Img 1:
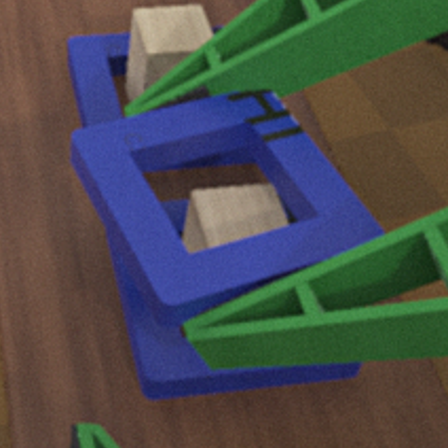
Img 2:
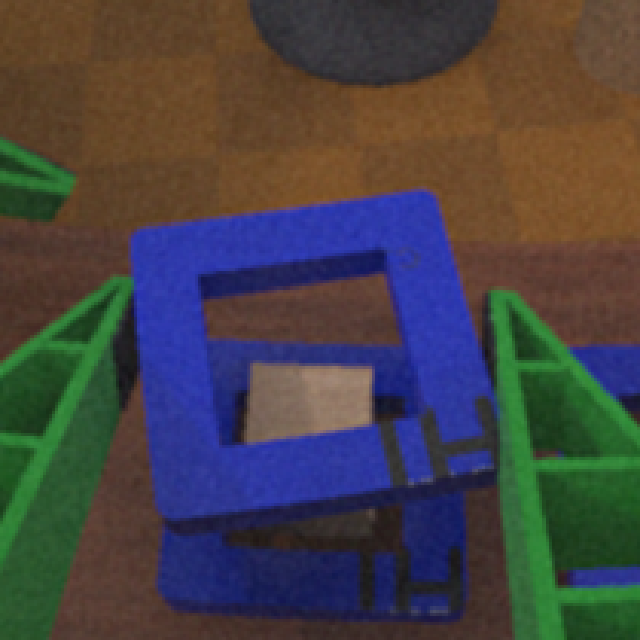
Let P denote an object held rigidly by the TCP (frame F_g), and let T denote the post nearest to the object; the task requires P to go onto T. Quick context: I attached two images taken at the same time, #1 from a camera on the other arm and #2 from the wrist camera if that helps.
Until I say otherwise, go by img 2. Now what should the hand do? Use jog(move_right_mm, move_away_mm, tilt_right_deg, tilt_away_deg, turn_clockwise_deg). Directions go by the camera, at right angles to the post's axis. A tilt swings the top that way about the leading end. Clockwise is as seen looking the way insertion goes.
jog(-1.0, -5.6, 0, 0, 13)
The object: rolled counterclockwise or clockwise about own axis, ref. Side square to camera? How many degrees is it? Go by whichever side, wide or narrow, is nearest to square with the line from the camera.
Counterclockwise, 4 degrees
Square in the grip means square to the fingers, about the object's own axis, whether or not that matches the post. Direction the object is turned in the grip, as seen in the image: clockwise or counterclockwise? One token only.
counterclockwise
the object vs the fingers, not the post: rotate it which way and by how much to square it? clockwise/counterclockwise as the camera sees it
clockwise, 13°
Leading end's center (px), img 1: (216, 208)
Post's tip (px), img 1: (243, 219)
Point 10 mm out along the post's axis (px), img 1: (252, 182)
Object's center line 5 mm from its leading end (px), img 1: (220, 189)
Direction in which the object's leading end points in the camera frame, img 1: [-0.03, 0.73, 0.68]
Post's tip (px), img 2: (308, 418)
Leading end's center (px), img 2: (309, 367)
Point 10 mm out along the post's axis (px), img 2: (303, 384)
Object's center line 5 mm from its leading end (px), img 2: (307, 349)
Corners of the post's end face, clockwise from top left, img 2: (252, 362), (371, 367), (368, 476), (242, 470)
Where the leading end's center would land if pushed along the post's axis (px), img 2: (311, 380)
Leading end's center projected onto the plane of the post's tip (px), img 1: (213, 221)
